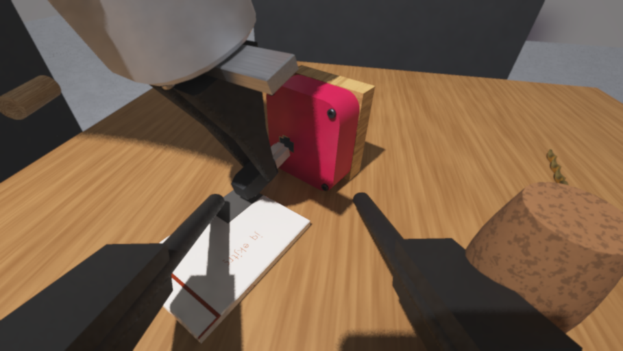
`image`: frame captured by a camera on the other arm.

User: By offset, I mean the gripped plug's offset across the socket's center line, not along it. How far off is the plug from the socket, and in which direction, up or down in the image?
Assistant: 1 mm down

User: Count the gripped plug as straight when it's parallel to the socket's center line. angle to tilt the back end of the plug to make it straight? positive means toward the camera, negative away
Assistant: +5.4°

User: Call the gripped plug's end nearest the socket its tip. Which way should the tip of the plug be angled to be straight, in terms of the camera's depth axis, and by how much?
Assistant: Away from the camera, 5.4°

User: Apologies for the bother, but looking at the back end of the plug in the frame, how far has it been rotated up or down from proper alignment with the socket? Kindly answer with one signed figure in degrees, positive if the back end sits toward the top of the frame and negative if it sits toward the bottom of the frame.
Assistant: -10.1°

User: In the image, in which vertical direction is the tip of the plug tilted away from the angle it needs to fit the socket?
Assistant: Up

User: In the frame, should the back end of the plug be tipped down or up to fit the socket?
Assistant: up
